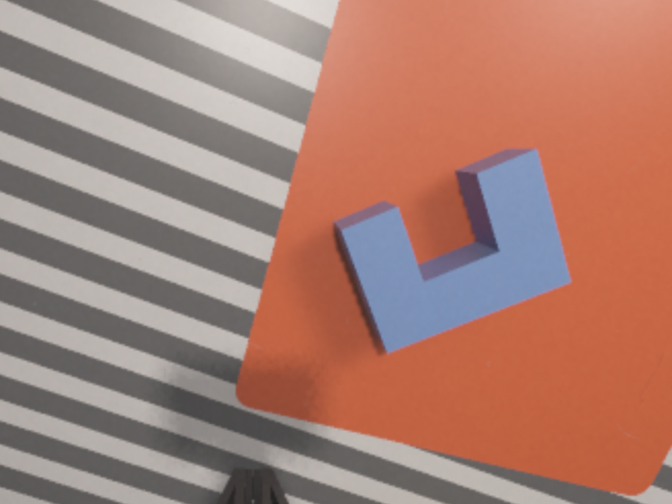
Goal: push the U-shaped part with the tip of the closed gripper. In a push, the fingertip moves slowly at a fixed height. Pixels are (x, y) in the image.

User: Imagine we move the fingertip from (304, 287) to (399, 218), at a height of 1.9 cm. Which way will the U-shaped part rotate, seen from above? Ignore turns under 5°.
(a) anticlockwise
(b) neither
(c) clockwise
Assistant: c
